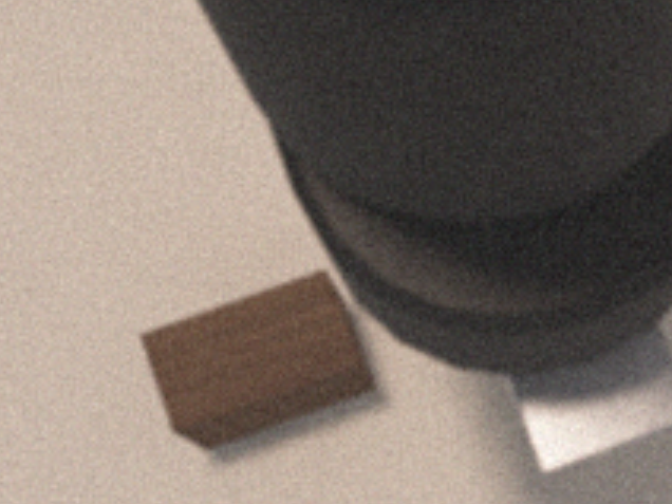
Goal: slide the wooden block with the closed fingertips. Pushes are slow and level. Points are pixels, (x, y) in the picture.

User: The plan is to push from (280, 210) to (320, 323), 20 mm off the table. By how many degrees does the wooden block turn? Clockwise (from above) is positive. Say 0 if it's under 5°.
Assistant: 35
